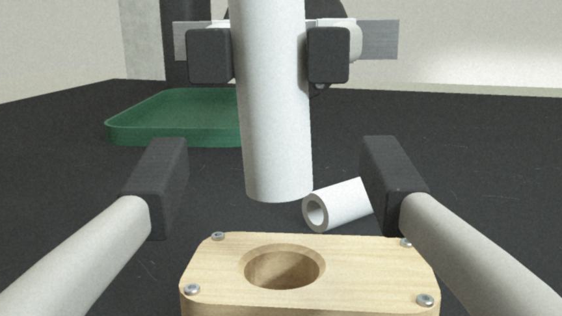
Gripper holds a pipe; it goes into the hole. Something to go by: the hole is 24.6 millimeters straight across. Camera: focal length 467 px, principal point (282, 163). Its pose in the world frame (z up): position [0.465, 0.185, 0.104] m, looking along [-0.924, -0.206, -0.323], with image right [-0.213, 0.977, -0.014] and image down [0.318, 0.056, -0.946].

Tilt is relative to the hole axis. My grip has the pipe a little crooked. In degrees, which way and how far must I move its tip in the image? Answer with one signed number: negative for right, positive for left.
3°
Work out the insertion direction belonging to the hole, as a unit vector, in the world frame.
[0.00, 0.00, -1.00]
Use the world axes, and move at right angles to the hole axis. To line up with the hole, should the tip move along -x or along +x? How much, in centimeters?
-x, 0.41 cm
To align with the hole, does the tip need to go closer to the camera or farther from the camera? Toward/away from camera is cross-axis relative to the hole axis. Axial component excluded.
Farther
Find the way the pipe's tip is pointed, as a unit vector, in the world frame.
[-0.01, 0.05, -1.00]
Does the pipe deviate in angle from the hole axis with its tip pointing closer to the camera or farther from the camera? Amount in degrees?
0°
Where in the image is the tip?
(279, 189)
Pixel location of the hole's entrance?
(281, 264)
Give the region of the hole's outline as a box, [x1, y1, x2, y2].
[243, 245, 319, 286]
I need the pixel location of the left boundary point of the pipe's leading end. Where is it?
(246, 191)
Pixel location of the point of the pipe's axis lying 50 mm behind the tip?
(266, 11)
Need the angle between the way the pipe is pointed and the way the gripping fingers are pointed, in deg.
92°
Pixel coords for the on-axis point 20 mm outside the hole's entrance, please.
(280, 207)
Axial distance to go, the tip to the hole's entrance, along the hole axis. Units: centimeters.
2.79 cm
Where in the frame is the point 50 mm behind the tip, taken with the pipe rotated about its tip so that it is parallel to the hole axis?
(276, 11)
